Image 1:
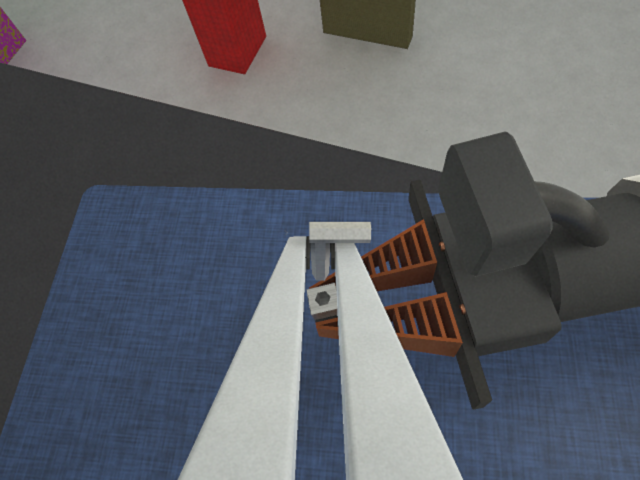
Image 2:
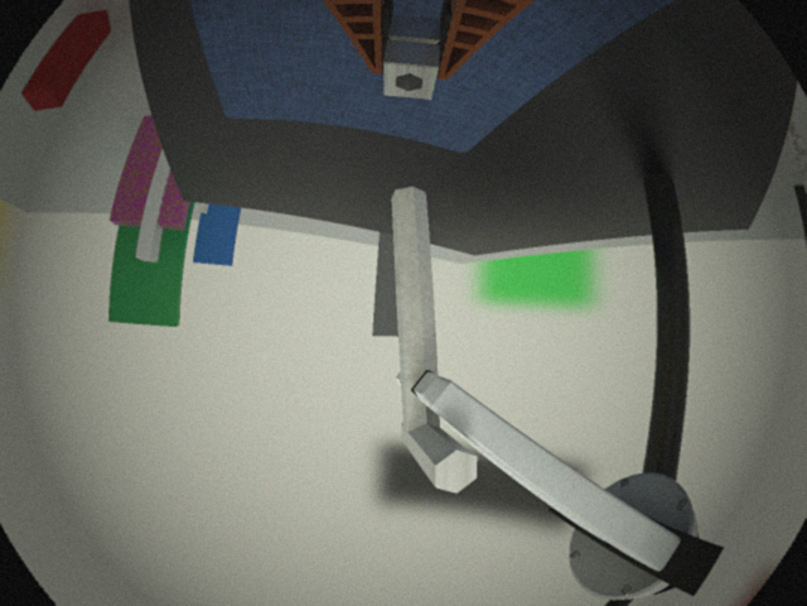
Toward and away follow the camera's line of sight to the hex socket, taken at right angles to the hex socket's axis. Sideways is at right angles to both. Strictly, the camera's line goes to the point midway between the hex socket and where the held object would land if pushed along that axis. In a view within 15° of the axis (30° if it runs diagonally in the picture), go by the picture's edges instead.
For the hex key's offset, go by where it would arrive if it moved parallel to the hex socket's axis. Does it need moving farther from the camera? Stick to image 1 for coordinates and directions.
Yes.

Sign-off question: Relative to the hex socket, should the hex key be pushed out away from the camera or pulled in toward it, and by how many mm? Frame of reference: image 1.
Out away from the camera, 3 mm

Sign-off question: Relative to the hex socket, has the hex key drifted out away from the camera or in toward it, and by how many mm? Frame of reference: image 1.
In toward the camera, 3 mm

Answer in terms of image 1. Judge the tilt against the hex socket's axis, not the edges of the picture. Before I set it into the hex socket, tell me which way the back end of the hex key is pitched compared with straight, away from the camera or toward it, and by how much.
Toward the camera by 10°

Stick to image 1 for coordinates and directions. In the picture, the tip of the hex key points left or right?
left

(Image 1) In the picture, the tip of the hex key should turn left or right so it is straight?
right

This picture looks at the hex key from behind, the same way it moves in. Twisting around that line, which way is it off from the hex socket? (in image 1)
Clockwise.

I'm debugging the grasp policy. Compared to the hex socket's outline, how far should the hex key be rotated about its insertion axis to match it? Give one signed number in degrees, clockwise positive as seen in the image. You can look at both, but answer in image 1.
-11°

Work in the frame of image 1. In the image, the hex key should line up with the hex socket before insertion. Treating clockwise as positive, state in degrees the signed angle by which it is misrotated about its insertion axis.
+11°

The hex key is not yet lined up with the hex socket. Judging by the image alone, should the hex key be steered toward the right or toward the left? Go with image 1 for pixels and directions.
Toward the left
